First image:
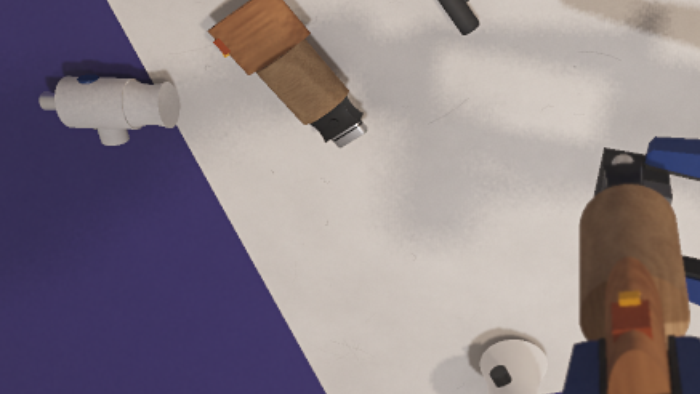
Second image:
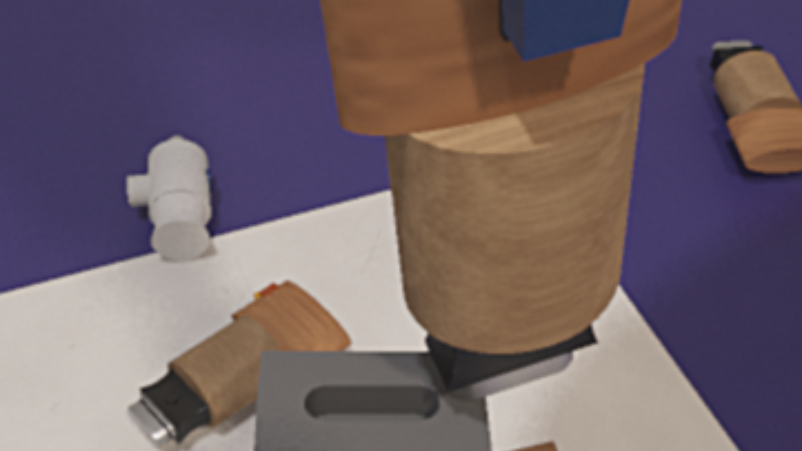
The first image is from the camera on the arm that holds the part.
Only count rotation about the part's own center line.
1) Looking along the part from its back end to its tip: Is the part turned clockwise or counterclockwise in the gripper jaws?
Counterclockwise

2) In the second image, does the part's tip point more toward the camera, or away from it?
Away

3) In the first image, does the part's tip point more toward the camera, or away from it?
Away

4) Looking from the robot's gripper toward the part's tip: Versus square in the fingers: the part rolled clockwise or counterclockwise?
Counterclockwise

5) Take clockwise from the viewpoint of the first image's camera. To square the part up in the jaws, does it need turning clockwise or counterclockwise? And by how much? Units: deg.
Clockwise, 3 degrees
